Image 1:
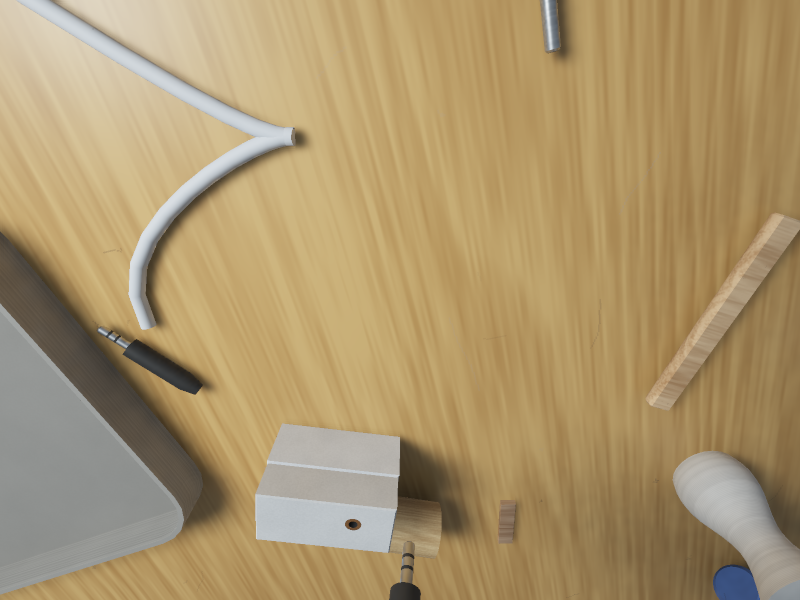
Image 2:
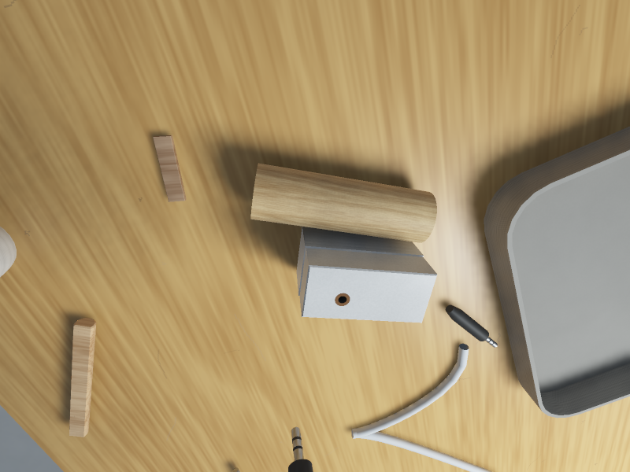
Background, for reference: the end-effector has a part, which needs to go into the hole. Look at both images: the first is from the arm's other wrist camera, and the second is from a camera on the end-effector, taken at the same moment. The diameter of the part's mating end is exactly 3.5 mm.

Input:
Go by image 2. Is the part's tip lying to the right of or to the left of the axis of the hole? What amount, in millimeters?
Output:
Left, 26.2 mm

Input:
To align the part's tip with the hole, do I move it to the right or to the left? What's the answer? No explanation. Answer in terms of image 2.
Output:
Right

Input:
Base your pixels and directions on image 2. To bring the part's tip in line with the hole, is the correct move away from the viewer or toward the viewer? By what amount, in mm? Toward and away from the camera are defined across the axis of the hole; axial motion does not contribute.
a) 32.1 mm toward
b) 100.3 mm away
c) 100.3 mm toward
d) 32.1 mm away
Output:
a

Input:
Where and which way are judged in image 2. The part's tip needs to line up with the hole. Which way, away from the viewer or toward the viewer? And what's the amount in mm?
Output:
Toward, 32.1 mm

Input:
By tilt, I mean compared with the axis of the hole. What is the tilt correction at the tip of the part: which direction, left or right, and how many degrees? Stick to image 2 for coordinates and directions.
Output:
Right, 4.5°

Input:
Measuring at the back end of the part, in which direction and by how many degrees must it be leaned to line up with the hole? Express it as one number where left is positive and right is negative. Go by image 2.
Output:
+4.5°
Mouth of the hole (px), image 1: (353, 524)
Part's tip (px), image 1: (409, 543)
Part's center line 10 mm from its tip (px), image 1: (406, 577)
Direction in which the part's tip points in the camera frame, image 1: [0.09, -0.41, 0.91]
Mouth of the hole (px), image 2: (342, 299)
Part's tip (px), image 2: (295, 429)
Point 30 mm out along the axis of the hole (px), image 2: (356, 349)
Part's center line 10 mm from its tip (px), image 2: (298, 455)
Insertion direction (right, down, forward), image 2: [-0.09, -0.41, 0.91]
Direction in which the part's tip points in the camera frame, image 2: [-0.17, -0.40, 0.90]
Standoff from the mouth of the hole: 32.9 mm
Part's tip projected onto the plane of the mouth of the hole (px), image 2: (292, 363)
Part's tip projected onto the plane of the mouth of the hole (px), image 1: (409, 460)

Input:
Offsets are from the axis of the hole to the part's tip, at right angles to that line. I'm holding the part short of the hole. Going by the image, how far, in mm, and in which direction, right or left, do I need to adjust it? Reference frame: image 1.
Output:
19.9 mm, left
